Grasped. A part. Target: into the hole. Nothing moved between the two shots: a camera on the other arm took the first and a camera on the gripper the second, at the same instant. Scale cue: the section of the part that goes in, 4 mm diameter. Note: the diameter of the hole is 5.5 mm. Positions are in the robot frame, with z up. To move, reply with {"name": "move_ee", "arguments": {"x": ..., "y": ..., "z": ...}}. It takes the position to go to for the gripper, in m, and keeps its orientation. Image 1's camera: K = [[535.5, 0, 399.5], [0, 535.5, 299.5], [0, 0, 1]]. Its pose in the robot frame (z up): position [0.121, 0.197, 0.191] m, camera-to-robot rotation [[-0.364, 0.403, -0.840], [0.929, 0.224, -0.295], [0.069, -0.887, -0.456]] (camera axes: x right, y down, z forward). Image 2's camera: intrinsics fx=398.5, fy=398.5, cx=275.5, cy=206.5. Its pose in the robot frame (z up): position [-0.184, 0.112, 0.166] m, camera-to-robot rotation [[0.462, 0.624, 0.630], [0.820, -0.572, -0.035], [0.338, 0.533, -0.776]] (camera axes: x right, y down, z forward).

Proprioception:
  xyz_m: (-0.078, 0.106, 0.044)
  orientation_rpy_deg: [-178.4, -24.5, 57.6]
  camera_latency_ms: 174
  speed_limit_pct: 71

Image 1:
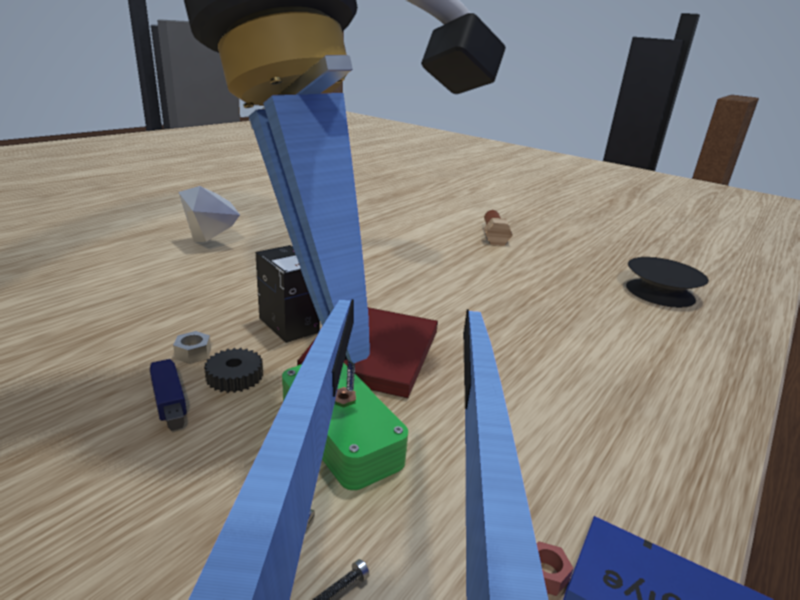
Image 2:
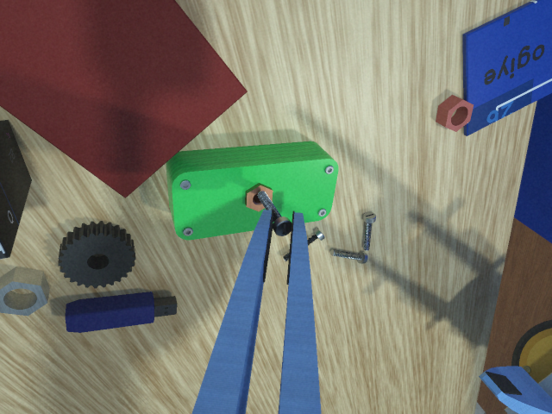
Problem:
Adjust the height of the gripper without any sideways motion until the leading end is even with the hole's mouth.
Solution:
{"name": "move_ee", "arguments": {"x": -0.078, "y": 0.106, "z": 0.042}}
